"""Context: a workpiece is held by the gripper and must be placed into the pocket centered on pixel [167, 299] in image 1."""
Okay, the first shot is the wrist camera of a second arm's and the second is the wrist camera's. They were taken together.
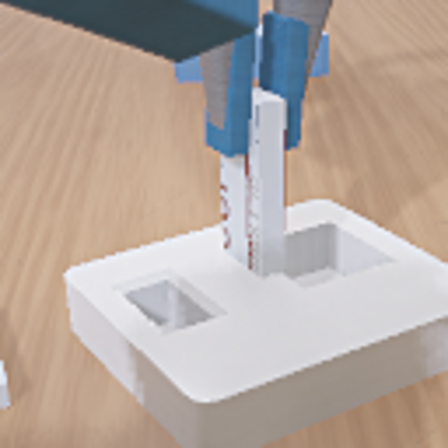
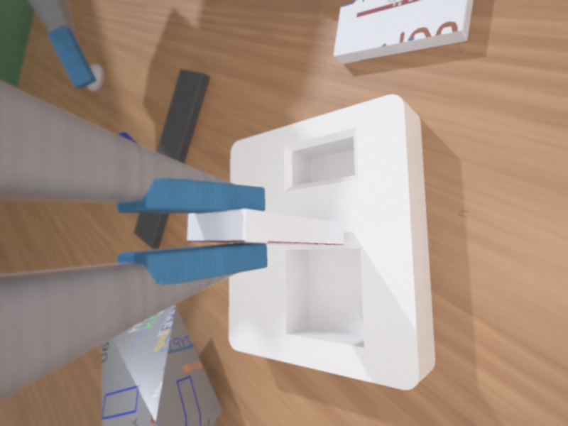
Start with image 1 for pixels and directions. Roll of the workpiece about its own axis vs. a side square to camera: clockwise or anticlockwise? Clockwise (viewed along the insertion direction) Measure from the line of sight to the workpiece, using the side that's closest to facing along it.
anticlockwise
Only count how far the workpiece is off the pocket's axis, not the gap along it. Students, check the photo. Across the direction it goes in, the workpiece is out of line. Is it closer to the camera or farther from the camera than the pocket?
Farther
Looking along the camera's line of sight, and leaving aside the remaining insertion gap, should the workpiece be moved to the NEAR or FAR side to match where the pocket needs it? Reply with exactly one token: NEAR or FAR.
NEAR
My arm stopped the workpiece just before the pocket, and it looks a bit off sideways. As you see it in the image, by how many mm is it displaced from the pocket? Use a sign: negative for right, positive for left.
-21 mm
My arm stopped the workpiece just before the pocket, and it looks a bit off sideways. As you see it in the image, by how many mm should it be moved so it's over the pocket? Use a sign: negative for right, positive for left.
+21 mm
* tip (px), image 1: (254, 262)
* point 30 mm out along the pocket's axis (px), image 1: (159, 180)
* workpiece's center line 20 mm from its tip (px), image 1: (252, 186)
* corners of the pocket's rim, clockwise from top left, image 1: (120, 286), (166, 272), (217, 312), (168, 328)
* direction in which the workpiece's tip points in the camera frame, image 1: [-0.01, 0.82, 0.57]
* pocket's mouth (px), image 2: (317, 161)
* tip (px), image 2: (317, 234)
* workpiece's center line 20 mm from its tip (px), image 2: (279, 231)
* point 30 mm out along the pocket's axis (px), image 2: (257, 138)
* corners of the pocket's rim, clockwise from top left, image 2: (288, 150), (350, 134), (352, 174), (288, 185)
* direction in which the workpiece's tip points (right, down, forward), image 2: [0.61, 0.09, 0.79]
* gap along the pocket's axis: 2 mm
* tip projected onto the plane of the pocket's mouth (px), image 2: (321, 234)
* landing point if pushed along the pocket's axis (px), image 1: (254, 270)
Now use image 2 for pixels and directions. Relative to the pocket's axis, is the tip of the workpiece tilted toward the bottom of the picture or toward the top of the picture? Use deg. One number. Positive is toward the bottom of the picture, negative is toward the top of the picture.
0.3
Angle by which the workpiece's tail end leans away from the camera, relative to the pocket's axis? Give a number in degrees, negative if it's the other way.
-0.9
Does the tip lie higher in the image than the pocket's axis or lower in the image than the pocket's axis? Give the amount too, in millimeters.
23 mm lower
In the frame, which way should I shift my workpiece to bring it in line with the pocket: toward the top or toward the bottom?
top
